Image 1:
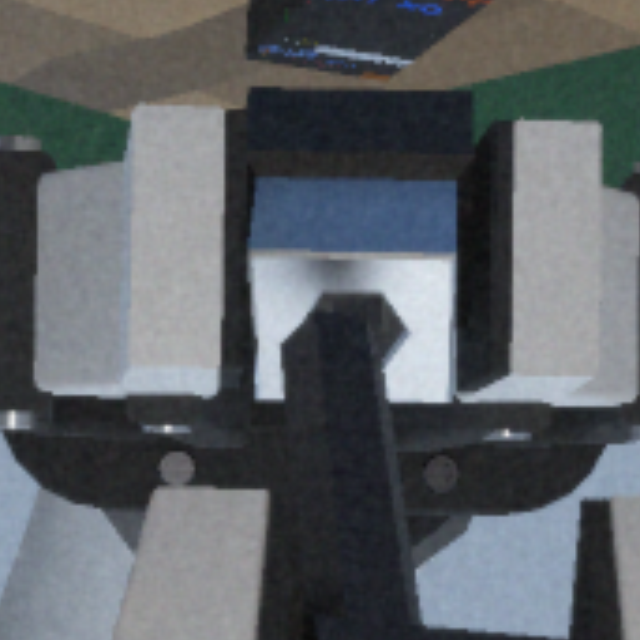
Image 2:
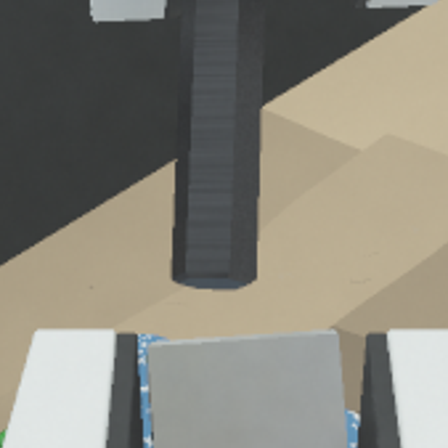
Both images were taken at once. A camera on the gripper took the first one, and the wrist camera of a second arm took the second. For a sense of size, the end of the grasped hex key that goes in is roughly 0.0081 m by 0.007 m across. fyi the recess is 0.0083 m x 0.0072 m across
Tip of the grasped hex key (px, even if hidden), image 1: (330, 346)
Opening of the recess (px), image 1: (353, 332)
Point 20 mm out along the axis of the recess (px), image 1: (344, 500)
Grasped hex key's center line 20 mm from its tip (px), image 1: (350, 513)
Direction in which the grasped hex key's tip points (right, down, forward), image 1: [-0.12, -0.61, 0.78]
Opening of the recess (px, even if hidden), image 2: (236, 341)
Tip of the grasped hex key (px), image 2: (213, 284)
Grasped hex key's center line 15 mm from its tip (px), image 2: (218, 127)
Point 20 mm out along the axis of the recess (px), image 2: (220, 124)
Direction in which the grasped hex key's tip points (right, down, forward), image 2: [-0.03, 0.99, -0.17]
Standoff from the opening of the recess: 0.57 cm
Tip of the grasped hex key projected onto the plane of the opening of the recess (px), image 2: (217, 345)
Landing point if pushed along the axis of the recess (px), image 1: (333, 302)
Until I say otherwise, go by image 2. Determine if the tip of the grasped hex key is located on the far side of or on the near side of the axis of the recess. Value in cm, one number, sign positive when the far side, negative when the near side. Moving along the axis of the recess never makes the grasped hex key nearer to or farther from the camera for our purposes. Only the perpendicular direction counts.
0.28
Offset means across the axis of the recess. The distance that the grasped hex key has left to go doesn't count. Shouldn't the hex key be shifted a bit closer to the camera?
Yes
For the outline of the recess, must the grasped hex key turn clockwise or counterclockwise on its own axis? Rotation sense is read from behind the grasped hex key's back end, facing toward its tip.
Counterclockwise
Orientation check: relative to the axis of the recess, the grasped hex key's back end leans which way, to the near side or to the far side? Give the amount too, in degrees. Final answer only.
3 degrees to the far side
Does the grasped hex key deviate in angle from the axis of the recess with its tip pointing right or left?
Left
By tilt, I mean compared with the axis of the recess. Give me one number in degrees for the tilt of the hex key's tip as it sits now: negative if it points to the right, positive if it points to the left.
+6°
